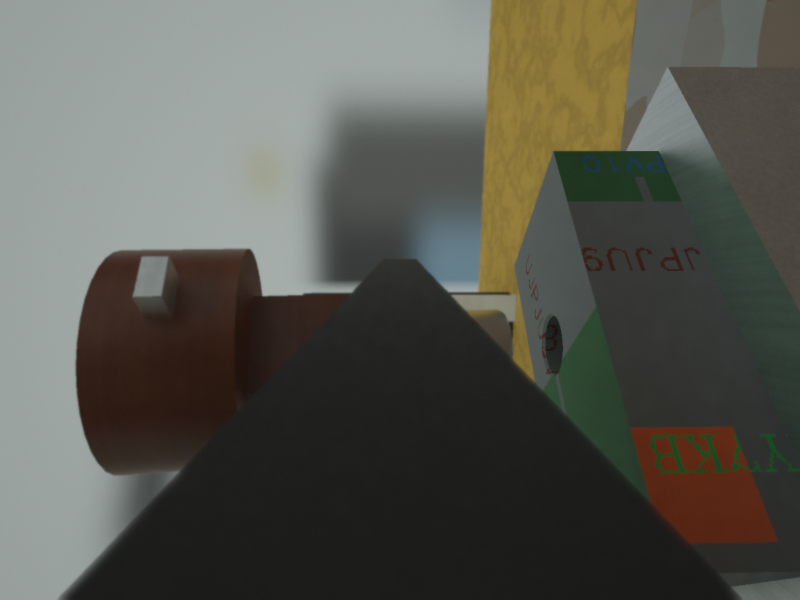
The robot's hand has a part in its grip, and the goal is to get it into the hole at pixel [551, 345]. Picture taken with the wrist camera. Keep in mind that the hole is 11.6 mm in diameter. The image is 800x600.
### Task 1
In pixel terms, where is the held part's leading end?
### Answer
[500, 344]
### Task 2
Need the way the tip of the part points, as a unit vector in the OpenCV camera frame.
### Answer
[0.99, -0.03, 0.15]
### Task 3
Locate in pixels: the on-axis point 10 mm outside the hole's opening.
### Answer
[501, 345]
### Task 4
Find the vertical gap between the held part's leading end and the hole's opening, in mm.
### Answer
15.4
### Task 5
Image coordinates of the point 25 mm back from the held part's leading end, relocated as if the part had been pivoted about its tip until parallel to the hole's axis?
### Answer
[337, 345]
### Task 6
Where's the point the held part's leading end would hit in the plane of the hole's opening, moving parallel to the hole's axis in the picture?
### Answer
[599, 343]
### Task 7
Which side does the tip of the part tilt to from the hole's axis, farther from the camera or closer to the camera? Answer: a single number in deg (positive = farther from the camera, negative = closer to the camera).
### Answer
7
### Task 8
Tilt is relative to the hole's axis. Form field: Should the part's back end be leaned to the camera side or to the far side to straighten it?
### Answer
The back end should be leaned 7° to the far side.
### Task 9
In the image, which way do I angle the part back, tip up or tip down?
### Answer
Tip down
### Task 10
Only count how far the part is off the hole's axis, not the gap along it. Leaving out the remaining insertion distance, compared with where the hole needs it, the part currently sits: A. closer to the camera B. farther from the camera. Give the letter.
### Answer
A
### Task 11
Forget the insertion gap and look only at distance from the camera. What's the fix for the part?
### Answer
Move it away from the camera.
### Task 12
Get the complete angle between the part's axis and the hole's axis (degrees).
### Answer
7
